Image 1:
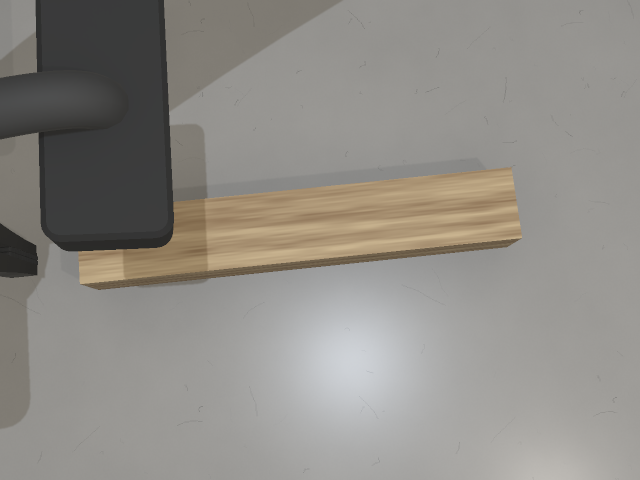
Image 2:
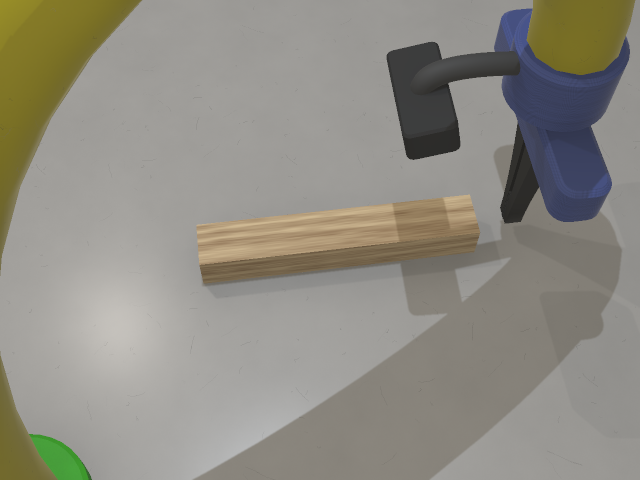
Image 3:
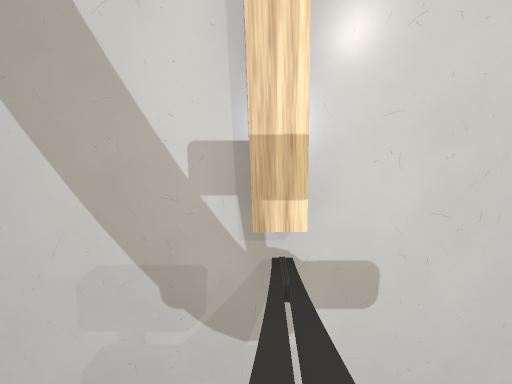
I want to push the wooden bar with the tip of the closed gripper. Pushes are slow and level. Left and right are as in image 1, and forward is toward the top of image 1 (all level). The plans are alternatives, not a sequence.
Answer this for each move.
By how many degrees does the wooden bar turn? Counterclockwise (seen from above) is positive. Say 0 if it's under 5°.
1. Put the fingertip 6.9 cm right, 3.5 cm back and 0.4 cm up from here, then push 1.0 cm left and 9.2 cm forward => -33
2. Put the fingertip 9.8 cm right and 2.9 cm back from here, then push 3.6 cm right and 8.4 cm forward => -30
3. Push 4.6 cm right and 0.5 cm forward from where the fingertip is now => 0
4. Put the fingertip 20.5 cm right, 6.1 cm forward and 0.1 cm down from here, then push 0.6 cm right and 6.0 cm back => -21
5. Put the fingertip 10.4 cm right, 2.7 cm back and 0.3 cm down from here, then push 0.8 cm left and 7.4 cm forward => -32
